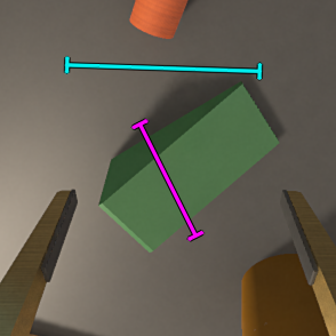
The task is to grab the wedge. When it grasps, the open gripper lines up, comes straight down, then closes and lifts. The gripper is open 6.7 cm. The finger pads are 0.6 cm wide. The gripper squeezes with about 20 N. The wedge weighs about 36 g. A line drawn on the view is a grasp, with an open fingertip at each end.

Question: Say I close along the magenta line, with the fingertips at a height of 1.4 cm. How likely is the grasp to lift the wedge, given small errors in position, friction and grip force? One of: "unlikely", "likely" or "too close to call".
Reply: likely
